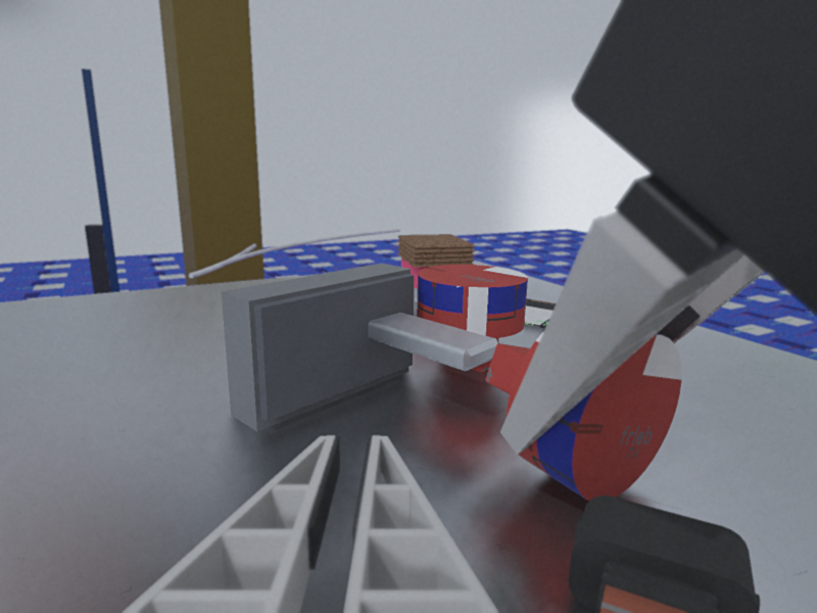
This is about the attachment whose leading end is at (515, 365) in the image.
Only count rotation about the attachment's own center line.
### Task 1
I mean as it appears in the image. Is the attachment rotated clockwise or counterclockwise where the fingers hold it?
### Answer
Clockwise
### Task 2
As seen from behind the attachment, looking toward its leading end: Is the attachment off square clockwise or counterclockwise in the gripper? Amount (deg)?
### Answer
Clockwise, 29°
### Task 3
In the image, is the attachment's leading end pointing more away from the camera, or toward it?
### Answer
Away
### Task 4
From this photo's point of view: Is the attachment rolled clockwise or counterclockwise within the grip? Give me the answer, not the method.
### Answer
Clockwise
